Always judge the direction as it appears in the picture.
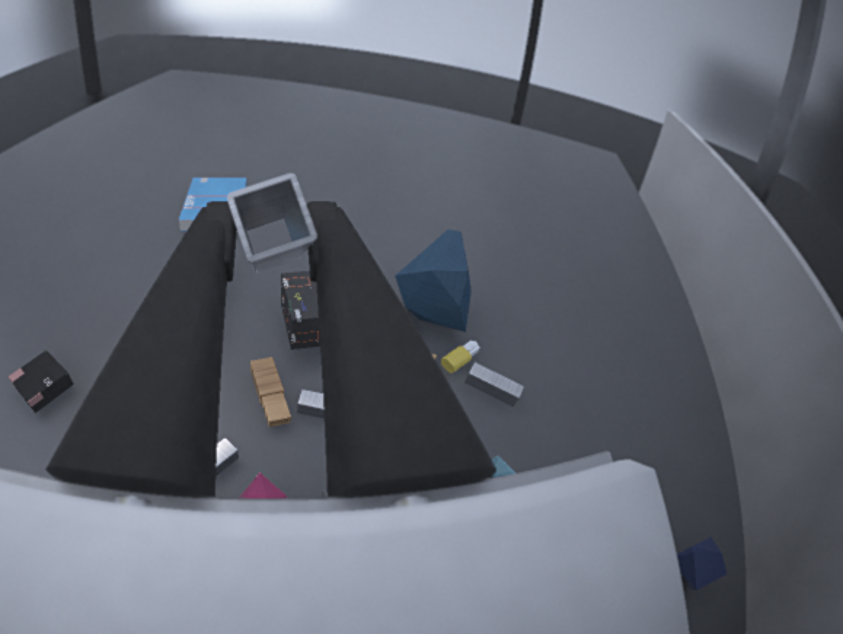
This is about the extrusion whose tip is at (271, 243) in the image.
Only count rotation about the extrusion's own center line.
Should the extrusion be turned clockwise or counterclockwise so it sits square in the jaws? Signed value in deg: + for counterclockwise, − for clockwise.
-19

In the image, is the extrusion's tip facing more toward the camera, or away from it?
Away
